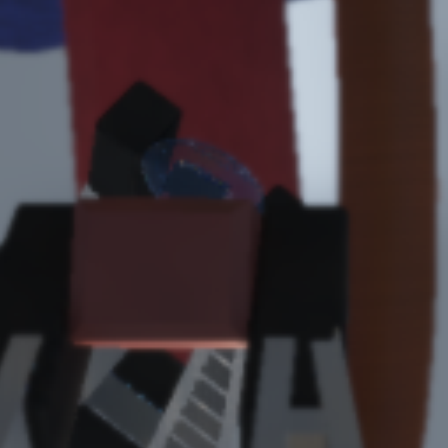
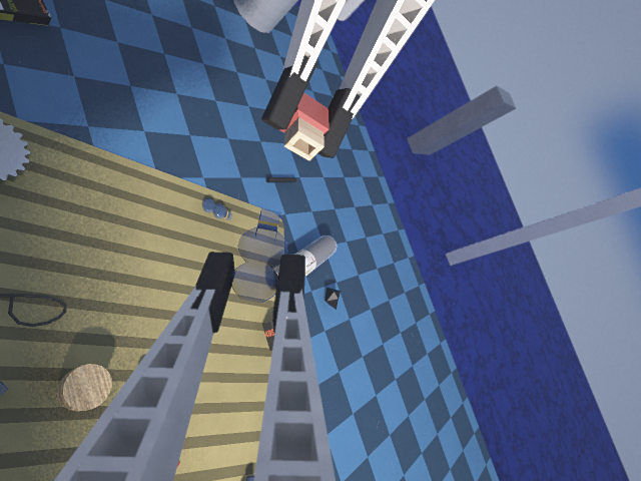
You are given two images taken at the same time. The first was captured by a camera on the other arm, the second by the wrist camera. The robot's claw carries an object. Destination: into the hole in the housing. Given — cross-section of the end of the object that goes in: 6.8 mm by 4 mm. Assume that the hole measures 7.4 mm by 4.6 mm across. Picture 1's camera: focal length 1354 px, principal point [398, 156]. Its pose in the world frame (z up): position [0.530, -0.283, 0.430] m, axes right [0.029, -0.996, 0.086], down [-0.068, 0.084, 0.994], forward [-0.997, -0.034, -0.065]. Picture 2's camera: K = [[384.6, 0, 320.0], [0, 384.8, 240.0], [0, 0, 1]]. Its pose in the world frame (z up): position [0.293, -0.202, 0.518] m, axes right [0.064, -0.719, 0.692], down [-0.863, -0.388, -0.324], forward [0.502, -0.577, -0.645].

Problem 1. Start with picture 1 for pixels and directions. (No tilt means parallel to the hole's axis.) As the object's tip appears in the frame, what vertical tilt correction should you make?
Tip tilted up

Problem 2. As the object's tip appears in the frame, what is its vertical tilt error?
Tip tilted down

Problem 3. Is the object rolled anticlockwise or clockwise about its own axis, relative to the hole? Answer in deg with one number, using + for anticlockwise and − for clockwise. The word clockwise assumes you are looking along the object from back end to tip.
29

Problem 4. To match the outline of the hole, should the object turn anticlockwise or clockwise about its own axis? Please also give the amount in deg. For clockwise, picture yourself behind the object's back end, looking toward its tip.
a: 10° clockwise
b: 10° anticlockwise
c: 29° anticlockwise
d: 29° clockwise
d

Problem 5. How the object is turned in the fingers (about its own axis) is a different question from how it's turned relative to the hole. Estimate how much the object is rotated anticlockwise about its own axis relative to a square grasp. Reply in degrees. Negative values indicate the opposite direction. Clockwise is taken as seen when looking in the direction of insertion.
-7

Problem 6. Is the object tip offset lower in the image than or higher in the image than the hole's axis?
Higher

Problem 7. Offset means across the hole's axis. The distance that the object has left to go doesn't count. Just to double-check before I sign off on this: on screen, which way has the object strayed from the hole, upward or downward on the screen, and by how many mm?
Upward, 14 mm
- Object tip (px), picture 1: [192, 190]
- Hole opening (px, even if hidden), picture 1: [195, 291]
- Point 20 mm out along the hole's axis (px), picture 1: [217, 305]
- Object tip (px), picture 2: [271, 212]
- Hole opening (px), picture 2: [304, 147]
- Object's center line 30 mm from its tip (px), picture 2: [252, 293]
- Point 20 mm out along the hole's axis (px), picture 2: [303, 187]
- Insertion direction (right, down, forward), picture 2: [-0.01, -0.82, 0.57]
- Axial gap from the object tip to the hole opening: 24 mm
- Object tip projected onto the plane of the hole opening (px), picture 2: [274, 164]
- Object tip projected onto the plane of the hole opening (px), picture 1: [161, 153]

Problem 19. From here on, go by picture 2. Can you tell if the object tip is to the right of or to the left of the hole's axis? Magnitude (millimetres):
Left, 11 mm
